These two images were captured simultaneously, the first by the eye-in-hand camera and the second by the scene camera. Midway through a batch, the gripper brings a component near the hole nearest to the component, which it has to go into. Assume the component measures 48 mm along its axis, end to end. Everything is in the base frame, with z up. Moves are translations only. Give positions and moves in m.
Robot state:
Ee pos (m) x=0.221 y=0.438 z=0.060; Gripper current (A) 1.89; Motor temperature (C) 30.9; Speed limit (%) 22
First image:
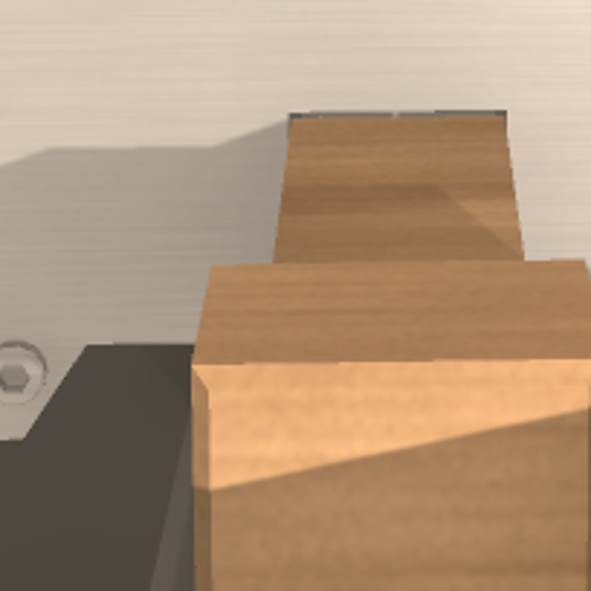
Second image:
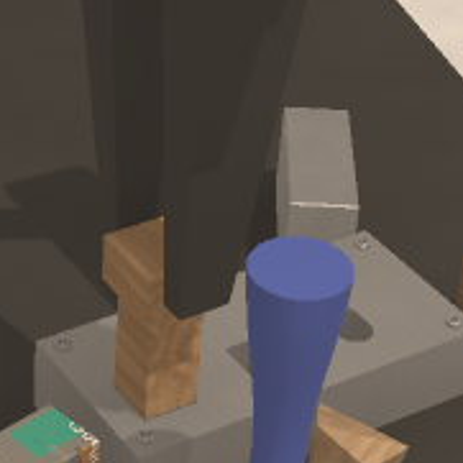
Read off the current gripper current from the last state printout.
1.89 A
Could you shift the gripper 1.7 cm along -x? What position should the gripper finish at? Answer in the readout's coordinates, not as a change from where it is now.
x=0.204 y=0.438 z=0.060
